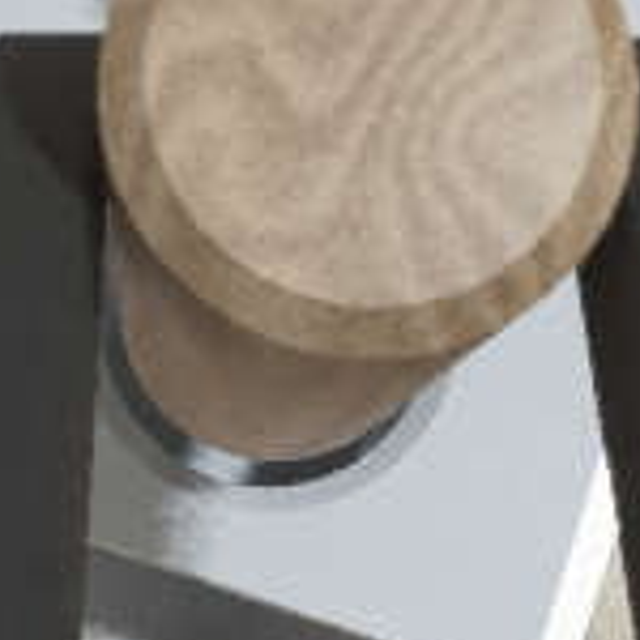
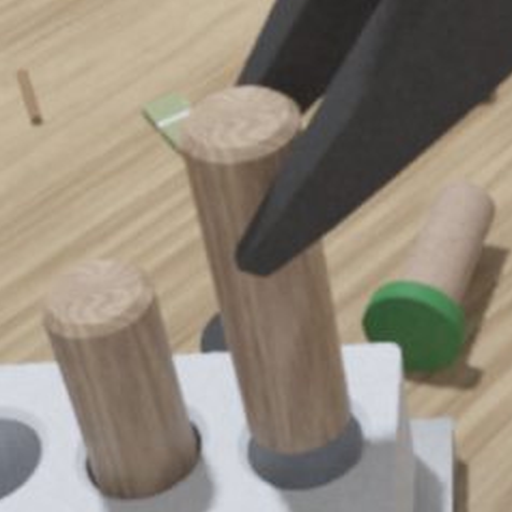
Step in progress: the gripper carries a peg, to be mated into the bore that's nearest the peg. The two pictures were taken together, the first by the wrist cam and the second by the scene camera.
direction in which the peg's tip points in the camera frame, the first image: [-0.06, 0.19, 0.98]
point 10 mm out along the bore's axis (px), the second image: (297, 407)
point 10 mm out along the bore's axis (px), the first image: (275, 302)
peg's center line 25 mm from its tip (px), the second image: (283, 339)
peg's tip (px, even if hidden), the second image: (300, 418)
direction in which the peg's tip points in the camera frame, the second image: [0.07, 0.79, 0.60]
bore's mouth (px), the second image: (304, 438)
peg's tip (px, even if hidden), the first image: (273, 308)
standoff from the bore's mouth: 6.4 mm
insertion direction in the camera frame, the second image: [0.07, 0.79, 0.60]
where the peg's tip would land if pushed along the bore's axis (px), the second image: (304, 437)
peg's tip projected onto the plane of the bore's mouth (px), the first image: (269, 318)
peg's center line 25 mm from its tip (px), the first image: (292, 265)

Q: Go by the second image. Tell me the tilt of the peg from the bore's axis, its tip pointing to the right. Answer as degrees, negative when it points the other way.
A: 0

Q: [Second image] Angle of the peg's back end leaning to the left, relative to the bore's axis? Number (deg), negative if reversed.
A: 0
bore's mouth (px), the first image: (269, 317)

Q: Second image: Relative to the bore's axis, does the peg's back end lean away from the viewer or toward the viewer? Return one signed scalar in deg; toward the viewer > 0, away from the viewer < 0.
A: 0

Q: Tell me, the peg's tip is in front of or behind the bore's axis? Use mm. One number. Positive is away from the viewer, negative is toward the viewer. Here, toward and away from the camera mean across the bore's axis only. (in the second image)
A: 0.1

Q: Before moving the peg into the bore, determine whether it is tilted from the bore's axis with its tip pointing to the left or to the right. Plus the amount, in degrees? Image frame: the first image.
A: 0°
